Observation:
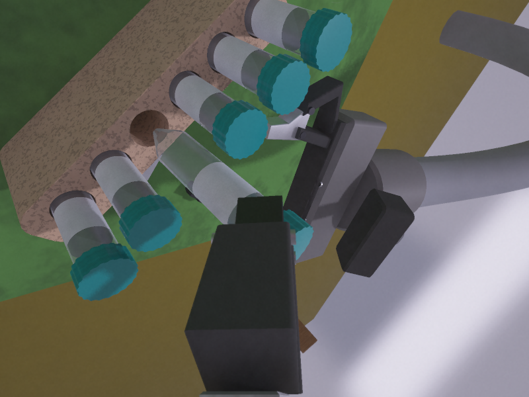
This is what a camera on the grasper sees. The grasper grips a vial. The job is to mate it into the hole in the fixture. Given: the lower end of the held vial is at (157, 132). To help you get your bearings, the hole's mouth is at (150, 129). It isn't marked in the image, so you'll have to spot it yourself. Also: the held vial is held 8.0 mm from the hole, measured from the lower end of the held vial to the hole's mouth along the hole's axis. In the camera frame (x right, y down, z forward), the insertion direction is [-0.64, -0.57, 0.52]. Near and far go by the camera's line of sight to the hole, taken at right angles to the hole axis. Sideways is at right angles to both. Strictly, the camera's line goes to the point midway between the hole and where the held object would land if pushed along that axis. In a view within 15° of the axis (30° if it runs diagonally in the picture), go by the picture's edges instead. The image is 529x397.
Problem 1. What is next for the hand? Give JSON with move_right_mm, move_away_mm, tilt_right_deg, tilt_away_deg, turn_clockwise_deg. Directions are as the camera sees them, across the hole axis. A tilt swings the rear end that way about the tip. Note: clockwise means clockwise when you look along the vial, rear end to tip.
{"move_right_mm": -1.5, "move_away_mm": 0.5, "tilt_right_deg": -2, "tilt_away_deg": -3, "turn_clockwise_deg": 0}

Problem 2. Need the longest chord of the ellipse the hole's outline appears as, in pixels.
40 px

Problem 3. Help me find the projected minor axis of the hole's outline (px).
36 px

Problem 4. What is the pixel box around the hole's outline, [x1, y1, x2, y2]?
[129, 110, 168, 146]

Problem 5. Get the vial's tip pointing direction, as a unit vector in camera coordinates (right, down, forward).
[-0.68, -0.56, 0.47]

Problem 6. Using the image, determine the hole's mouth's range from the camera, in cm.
18.9 cm

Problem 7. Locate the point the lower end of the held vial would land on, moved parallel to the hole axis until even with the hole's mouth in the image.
(151, 126)
